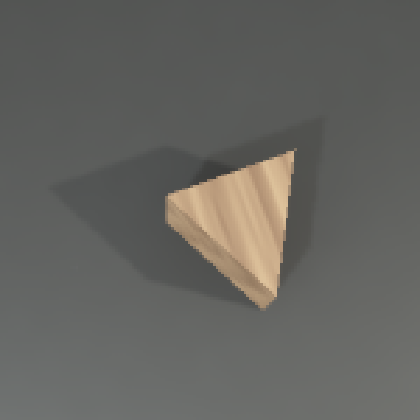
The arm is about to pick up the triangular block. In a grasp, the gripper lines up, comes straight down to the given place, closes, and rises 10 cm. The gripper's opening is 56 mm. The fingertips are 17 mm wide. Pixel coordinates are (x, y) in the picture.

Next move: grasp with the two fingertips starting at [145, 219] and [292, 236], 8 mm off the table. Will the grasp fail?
No
